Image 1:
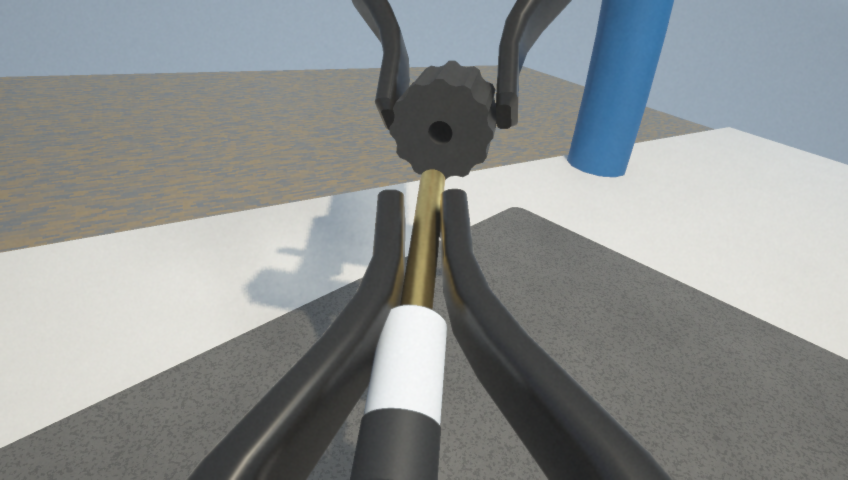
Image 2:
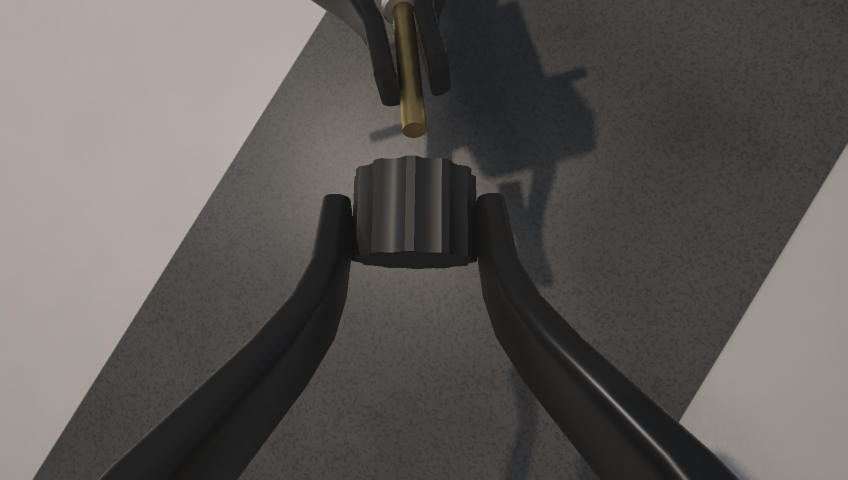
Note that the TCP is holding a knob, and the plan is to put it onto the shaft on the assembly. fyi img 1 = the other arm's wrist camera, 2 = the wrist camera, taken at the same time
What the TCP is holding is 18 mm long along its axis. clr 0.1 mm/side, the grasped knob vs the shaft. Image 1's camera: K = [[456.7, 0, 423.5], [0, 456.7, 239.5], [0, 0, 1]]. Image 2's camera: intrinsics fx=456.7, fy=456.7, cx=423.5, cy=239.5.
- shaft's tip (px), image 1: (432, 179)
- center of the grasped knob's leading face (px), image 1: (440, 133)
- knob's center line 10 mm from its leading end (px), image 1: (447, 119)
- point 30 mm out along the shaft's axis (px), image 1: (441, 110)
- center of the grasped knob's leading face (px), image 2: (415, 177)
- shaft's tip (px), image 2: (414, 130)
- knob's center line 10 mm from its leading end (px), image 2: (414, 223)
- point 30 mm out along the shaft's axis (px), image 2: (426, 250)
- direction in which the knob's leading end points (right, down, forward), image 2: [0.01, -0.98, 0.19]
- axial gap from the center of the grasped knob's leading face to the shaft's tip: 14.3 mm
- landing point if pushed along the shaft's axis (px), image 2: (410, 122)
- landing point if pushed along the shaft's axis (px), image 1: (435, 169)
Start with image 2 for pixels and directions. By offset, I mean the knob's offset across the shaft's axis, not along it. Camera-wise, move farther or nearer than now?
Farther
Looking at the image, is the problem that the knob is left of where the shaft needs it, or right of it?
It's left of it.
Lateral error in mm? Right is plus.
-0.9 mm
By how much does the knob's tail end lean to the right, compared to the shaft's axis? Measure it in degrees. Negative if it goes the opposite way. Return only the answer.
-6
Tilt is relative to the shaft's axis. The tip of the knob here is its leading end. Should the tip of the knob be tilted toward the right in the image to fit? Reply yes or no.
no
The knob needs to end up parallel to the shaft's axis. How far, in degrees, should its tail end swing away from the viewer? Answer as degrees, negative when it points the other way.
-12
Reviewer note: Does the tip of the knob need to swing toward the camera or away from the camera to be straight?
The tip needs to swing 12° away from the camera.
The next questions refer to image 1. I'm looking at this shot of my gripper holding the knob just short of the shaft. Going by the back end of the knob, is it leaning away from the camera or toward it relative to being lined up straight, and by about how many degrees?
Away from the camera, 11°
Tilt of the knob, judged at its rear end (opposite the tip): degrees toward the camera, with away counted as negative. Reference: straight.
-11°
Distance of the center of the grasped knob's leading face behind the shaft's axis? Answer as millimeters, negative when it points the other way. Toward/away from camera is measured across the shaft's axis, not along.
-3.0
